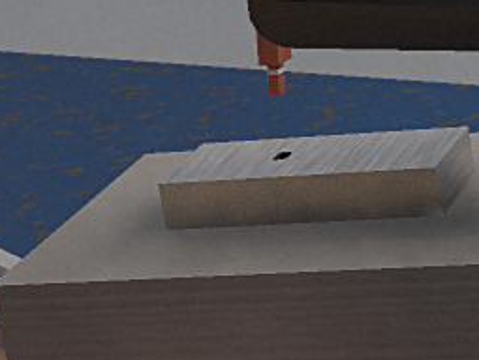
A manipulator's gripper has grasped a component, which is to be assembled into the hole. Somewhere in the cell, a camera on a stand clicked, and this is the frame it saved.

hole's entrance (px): [282, 155]
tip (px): [277, 93]
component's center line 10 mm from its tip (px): [274, 56]
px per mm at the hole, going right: 3.7
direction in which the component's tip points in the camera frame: [0.06, 0.98, 0.16]
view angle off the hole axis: 73 deg
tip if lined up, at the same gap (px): [270, 89]
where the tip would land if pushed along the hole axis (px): [289, 161]
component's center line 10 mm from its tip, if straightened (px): [271, 57]
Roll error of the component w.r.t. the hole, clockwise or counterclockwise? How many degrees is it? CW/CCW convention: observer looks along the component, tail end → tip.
Hard to tell from this view: somewhere between 37 deg clockwise and 7 deg counterclockwise. I'd look again from closer, or from another side.
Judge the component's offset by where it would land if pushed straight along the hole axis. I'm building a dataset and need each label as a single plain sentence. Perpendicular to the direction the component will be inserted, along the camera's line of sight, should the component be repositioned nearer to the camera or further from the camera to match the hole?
It should be repositioned further from the camera.
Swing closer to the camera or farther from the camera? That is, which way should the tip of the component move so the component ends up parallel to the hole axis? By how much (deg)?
4 deg farther
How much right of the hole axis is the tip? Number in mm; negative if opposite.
+1.7
